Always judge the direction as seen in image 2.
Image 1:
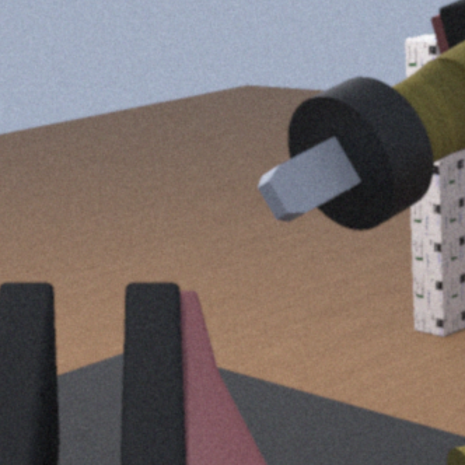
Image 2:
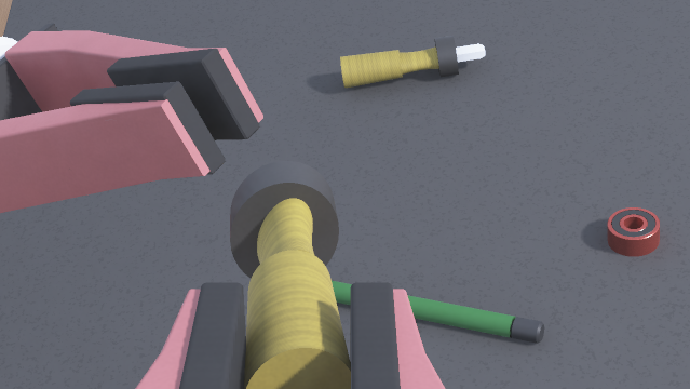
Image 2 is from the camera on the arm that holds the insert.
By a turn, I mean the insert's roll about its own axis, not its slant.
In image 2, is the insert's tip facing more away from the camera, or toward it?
Away
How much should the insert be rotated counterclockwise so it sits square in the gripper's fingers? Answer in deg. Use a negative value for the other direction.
19
